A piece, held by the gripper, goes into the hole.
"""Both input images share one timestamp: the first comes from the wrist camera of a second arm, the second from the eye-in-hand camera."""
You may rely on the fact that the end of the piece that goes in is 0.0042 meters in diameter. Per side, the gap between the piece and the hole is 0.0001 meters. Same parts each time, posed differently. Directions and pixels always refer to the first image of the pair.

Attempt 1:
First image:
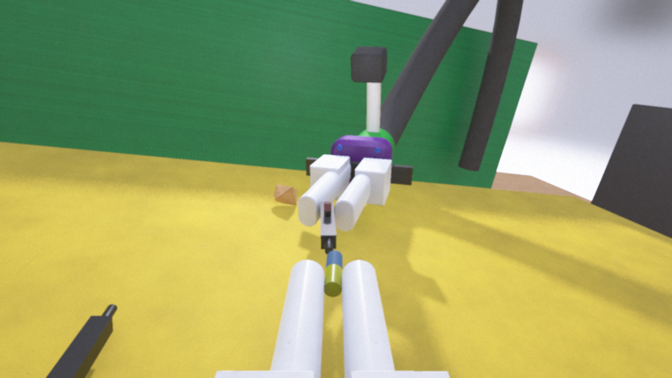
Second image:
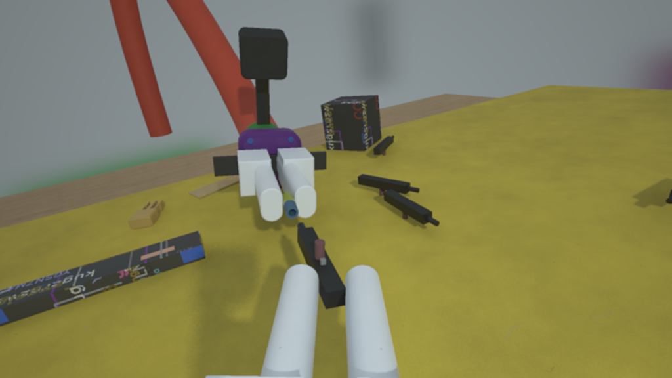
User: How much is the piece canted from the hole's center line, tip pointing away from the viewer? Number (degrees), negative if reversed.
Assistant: -2.9

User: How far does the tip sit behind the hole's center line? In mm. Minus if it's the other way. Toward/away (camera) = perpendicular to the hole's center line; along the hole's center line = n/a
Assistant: 3.4
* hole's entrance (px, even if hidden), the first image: [334, 257]

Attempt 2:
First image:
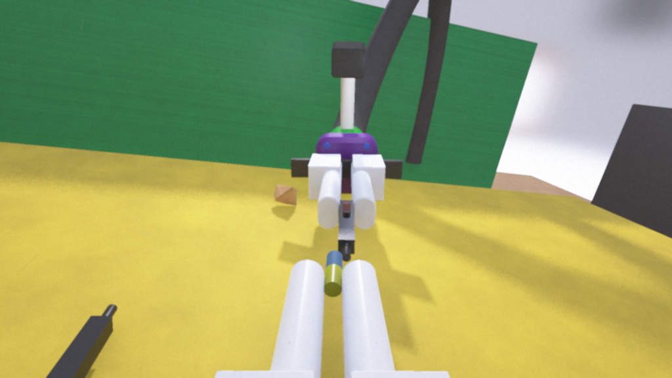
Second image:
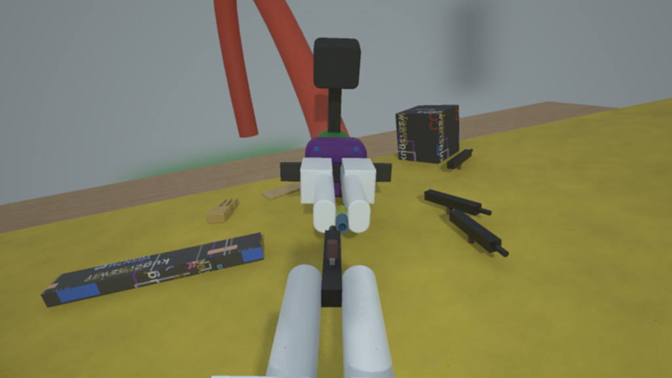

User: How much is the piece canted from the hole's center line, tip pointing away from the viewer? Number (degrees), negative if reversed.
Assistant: 0.0

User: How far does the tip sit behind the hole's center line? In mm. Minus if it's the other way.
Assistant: 0.5
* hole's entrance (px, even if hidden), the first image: [334, 257]

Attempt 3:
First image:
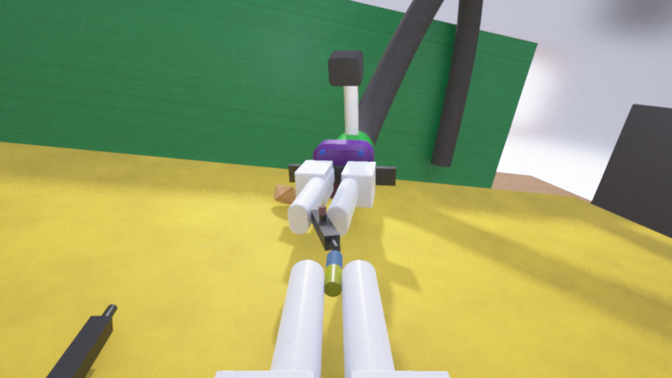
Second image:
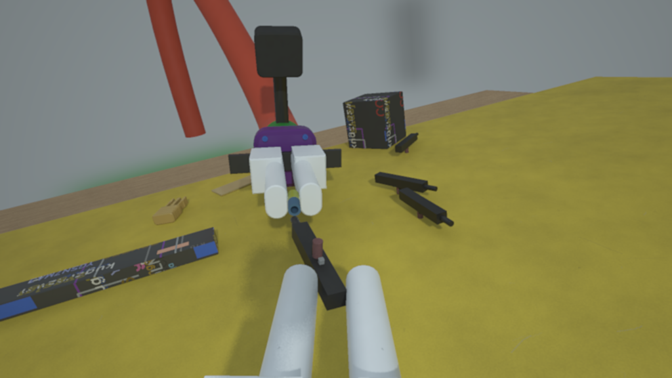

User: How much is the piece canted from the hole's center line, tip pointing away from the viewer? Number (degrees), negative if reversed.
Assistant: -9.0

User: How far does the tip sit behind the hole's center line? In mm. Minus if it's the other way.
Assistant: 1.4
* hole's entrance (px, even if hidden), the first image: [334, 257]

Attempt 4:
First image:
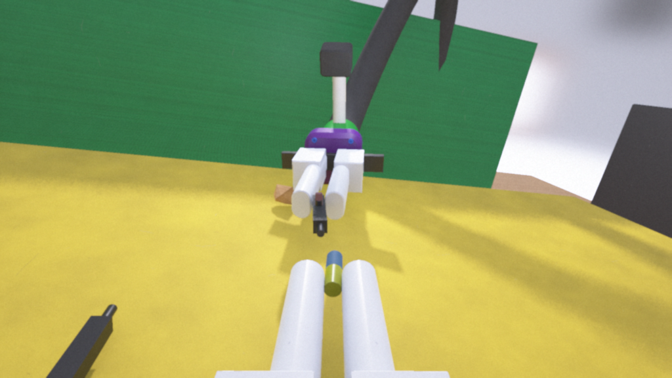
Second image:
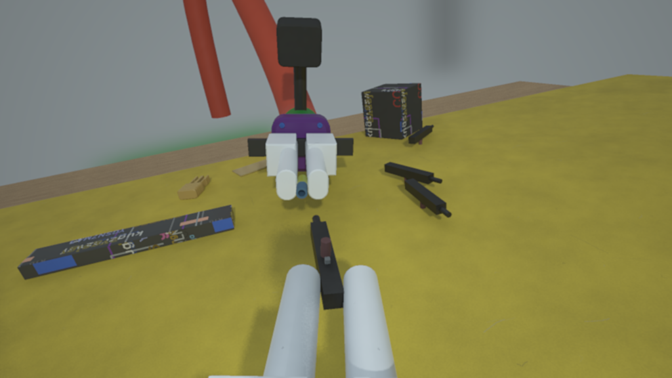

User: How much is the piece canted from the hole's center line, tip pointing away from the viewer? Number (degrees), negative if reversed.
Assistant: -5.0

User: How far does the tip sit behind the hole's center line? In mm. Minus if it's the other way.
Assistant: 3.6
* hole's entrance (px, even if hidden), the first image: [334, 257]

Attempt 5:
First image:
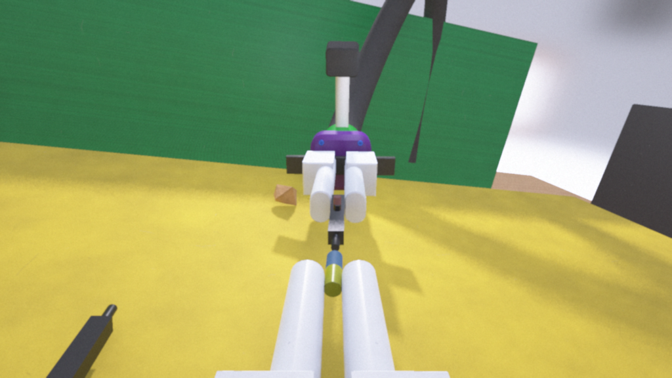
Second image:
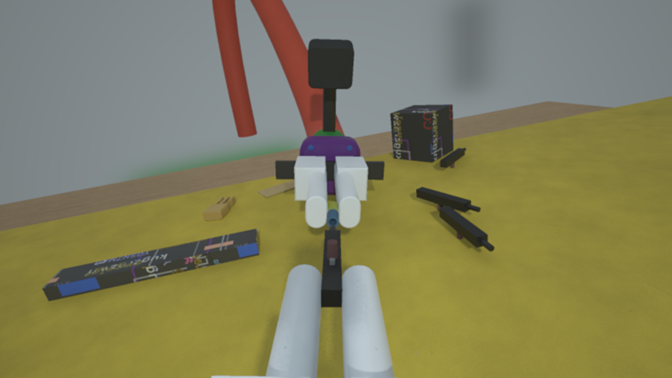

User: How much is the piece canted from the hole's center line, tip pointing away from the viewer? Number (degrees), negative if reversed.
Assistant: 0.0

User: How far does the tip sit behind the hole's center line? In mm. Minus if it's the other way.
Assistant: 0.0
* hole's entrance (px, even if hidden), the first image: [334, 257]

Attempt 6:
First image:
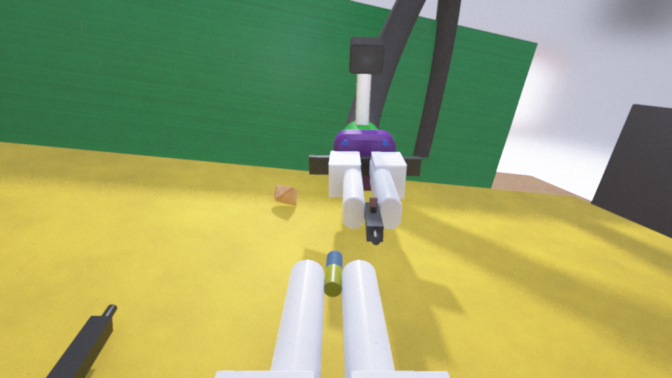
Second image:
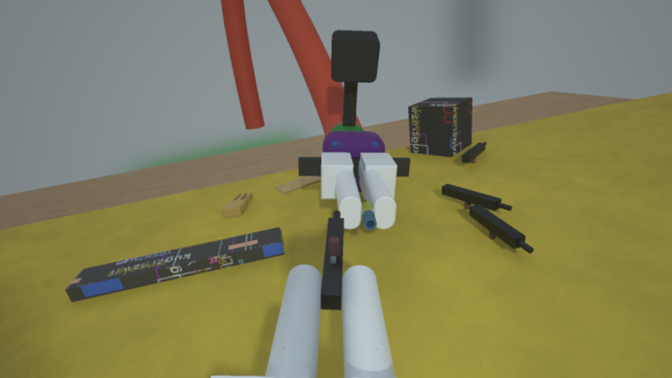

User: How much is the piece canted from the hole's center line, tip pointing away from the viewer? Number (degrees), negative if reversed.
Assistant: -9.3

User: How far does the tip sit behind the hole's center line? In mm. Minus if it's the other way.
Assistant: -6.2
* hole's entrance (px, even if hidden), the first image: [334, 257]
